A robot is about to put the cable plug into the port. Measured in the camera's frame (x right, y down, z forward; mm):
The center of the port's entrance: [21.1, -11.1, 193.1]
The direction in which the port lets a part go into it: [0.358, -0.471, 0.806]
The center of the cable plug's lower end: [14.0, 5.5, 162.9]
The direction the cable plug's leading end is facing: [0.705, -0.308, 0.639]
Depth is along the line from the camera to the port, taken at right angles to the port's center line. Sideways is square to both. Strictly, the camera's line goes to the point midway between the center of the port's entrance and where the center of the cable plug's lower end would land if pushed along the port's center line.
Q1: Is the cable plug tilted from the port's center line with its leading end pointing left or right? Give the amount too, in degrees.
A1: right, 23°

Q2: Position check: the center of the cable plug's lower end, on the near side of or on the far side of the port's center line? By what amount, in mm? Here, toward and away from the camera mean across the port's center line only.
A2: near side, 3.2 mm

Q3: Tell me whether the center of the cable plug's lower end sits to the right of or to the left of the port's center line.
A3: right
